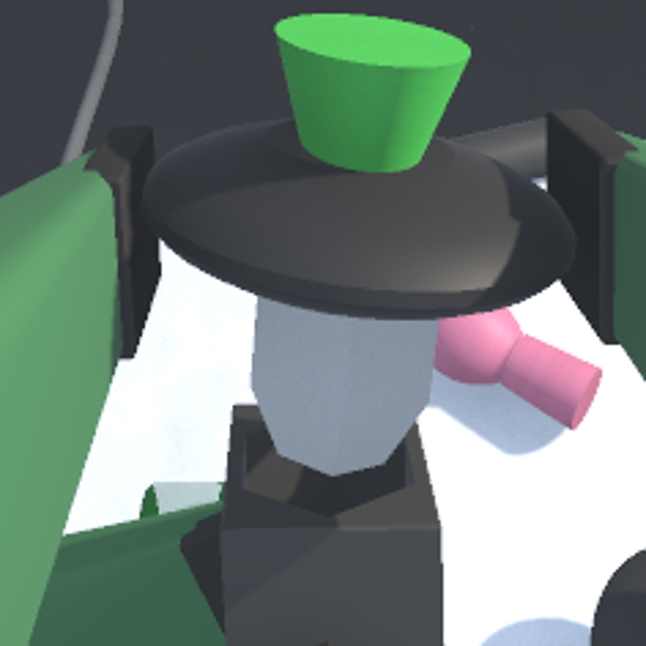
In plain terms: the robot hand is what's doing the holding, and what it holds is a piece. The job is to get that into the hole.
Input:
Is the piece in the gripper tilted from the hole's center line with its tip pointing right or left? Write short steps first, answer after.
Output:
Tip at (329, 443)
50 mm back along its center line: (370, 40)
If it were straight, that would be at (315, 41)
The difference has a component of 55.3 px right
At about 8.74 px/mm, that's 55.3 / 8.74 = 6.3 mm
Its back end leans asin(6.3 / 50) = 7° that way, so its tip points left
So: left
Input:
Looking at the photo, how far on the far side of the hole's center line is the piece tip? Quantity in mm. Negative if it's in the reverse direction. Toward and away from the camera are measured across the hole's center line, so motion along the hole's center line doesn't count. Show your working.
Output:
Tip at (329, 443), hole at (325, 457)
Gap along the axis ≈ 6.3 mm
Pushed straight in, it lands at (331, 490)
Its miss has a component of 32.8 px to the near side
Scale that way ≈ 4.58 px/mm
Offset = 32.8 / 4.58 = 7.2 mm
So: -7.2
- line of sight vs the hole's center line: 58°
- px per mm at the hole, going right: 7.7
